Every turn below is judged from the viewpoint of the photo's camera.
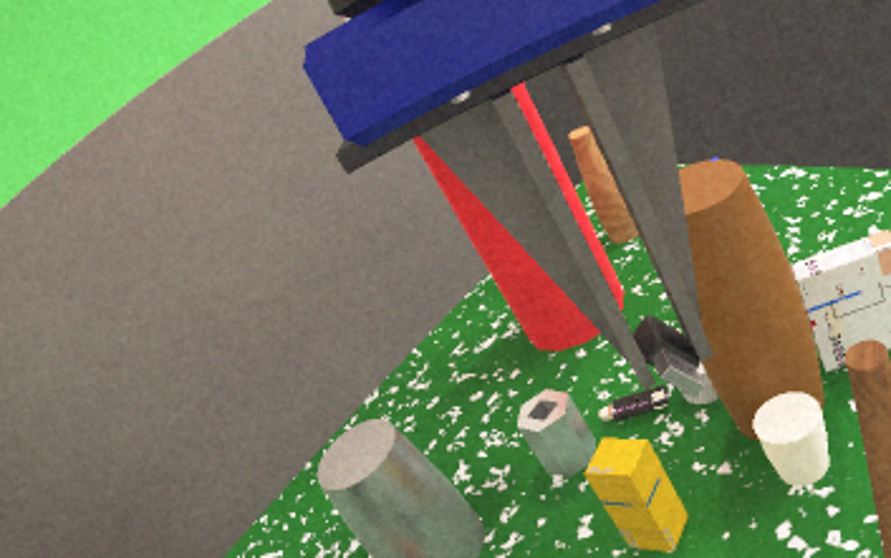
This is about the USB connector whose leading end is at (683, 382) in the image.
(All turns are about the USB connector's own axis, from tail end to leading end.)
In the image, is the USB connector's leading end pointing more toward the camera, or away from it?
toward
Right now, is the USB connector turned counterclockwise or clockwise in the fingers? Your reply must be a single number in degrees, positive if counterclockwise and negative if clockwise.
32
